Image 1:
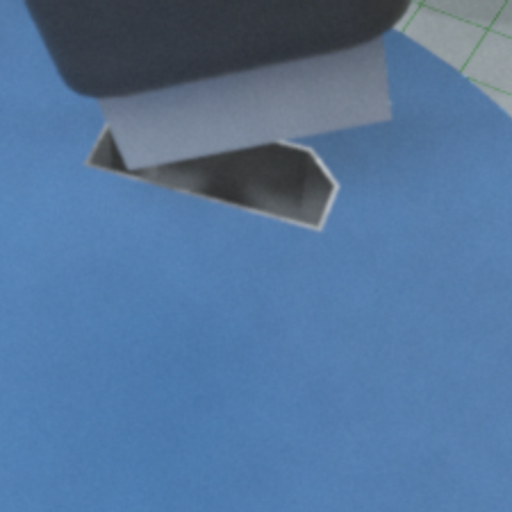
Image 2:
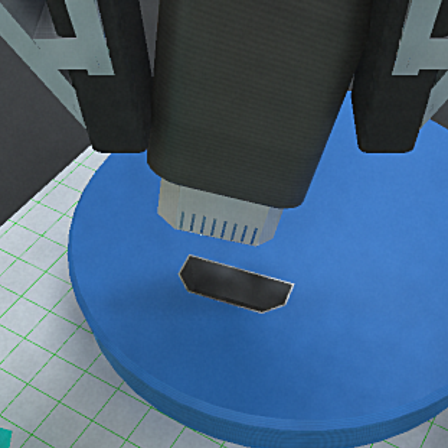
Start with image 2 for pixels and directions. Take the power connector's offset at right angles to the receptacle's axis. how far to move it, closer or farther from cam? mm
closer, 5.0 mm
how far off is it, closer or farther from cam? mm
farther, 5.0 mm
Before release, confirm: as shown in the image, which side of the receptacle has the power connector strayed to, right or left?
Left
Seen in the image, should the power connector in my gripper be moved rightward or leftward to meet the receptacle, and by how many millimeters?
Rightward, 2.3 mm
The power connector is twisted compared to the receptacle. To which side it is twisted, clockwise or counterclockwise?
Counterclockwise
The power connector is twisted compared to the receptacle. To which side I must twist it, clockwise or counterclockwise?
Clockwise
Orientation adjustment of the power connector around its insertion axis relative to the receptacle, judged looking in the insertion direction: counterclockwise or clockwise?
clockwise
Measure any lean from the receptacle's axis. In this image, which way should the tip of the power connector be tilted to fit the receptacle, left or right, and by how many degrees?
Right, 15.3 degrees
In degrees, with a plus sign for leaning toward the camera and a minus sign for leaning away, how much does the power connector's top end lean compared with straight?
-3.3°
